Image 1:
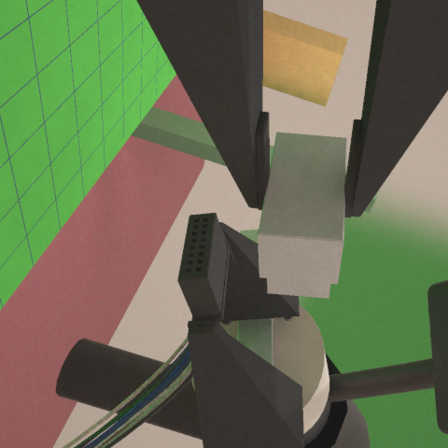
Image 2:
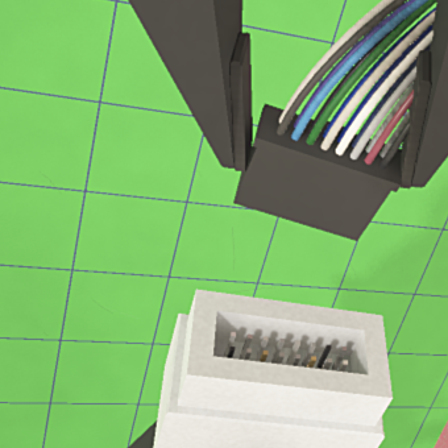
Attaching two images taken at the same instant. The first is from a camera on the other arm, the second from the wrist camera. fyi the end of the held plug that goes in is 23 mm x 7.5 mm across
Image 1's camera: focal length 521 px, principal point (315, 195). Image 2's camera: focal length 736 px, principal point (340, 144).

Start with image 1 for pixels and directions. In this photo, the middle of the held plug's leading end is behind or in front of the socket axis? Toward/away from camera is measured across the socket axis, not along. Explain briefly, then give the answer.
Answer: Image 1: leading end at (197, 243), socket at (303, 246)
Image 2: leading end at (298, 207), socket at (292, 342)
Let g be the gap along the axis, d the offset away from image 1's camera, and s the offset to the right in image 1
s ≈ -27.2 mm
In image 1 it looks 0.8 mm out along the axis: 0.62 g - 0.78 d - 0.13 s = 0.8
In image 2 it looks -8.6 mm across the axis (right is positive): -0.99 d + 0.15 s = -8.6
Solving: g = 1.3 mm, d = 4.6 mm
=> Behind
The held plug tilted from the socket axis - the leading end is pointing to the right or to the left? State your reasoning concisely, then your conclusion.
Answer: Leading end at (197, 243)
10 mm back along its center line: (206, 268)
If it were straight, that would be at (201, 266)
The difference has a component of 4.7 px to the right
At about 3.71 px/mm, that's 4.7 / 3.71 = 1.3 mm
Its tail end leans asin(1.3 / 10) = 7° that way, so its leading end points to the left
=> Left
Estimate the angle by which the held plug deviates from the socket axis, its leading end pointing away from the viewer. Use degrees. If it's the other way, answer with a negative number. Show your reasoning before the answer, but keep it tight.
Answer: Leading end at (197, 243)
10 mm back along its center line: (206, 268)
If it were straight, that would be at (201, 266)
The difference has a component of 2.4 px toward the viewer
At about 2.96 px/mm, that's 2.4 / 2.96 = 0.8 mm
Its tail end leans asin(0.8 / 10) = 5° that way, so its leading end points away from the viewer
=> 5
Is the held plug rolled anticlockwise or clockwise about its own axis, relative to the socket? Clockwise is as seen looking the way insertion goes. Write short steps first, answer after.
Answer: Across its leading end, its midline runs from (183, 245) to (211, 242)
Matched to the socket, that would run from (183, 243) to (211, 243)
So it's rolled about 7° clockwise
=> Clockwise
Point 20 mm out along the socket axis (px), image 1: (300, 289)
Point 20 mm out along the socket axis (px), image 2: (330, 256)
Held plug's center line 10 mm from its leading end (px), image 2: (316, 173)
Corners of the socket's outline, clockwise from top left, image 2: (216, 310), (364, 330), (368, 375), (213, 356)
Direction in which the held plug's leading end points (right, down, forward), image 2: [-0.35, 0.63, 0.69]
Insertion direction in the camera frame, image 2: [-0.29, 0.74, 0.61]
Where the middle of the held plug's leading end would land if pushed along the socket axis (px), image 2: (296, 212)
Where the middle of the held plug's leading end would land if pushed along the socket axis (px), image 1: (197, 240)
